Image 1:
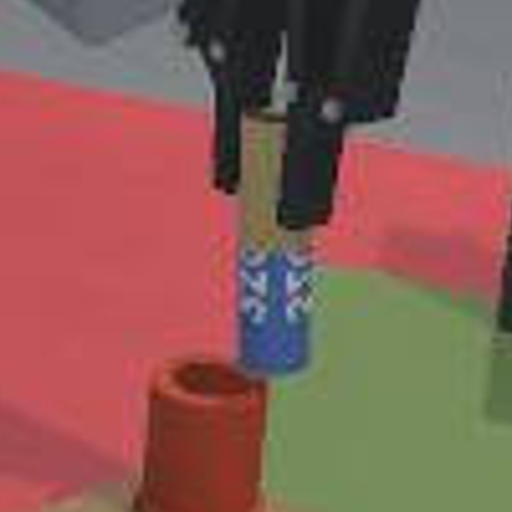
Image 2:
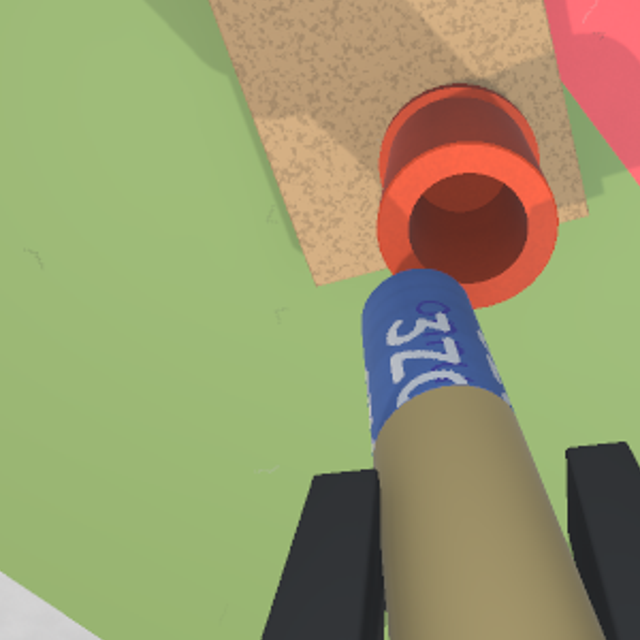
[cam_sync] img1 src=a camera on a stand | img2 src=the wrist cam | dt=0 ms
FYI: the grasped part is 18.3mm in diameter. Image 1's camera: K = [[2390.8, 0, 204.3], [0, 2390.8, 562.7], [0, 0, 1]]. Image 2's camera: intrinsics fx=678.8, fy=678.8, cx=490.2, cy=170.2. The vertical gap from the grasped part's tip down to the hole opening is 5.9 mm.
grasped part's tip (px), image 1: [273, 364]
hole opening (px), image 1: [210, 379]
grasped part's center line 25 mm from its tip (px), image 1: [274, 270]
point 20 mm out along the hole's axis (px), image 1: [217, 308]
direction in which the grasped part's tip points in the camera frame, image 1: [0.00, 0.92, 0.40]
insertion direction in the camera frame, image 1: [-0.08, 0.86, 0.50]
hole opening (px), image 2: [468, 229]
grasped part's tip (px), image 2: [416, 317]
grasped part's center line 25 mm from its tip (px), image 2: [440, 413]
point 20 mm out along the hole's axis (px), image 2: [476, 286]
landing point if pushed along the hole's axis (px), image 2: [417, 299]
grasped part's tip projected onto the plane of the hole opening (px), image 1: [271, 385]
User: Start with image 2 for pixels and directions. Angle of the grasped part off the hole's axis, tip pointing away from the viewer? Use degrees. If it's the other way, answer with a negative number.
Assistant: 0
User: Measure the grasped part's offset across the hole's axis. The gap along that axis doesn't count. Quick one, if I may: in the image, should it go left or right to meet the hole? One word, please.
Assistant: right
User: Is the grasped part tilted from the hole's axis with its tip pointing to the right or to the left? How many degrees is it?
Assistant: 8 deg left
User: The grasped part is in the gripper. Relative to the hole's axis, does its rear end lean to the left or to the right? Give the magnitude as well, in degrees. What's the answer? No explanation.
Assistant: 8 deg right
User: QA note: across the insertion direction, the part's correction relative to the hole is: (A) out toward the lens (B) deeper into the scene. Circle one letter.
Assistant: A
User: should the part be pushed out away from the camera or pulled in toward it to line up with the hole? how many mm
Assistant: pulled in toward the camera, 12.8 mm
